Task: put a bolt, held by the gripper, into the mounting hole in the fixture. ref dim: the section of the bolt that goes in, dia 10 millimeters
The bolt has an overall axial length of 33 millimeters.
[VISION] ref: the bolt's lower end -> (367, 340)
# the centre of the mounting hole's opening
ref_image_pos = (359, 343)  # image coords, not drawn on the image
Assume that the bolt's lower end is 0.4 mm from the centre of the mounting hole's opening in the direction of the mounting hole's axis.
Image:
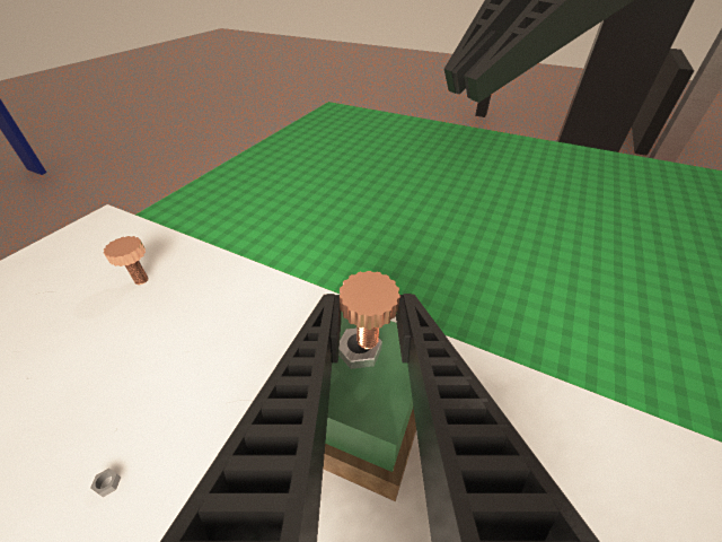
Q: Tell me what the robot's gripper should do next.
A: Tilt the bolt's top 3° away from the camera, pivoting on its tip. Shift the bolt 3.7 mm left and 1.4 mm toward the camera. Then slide it straight in.
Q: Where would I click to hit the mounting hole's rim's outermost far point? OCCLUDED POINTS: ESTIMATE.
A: (359, 333)
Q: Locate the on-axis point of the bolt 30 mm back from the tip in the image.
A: (369, 297)
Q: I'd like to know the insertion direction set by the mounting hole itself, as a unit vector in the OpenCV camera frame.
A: [0.00, 0.74, 0.68]
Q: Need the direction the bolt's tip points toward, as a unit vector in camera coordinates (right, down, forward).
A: [-0.01, 0.71, 0.71]
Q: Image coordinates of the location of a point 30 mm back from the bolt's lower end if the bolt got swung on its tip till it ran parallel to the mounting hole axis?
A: (368, 295)
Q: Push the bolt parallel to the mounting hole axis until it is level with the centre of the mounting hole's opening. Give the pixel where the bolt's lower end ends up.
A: (367, 340)
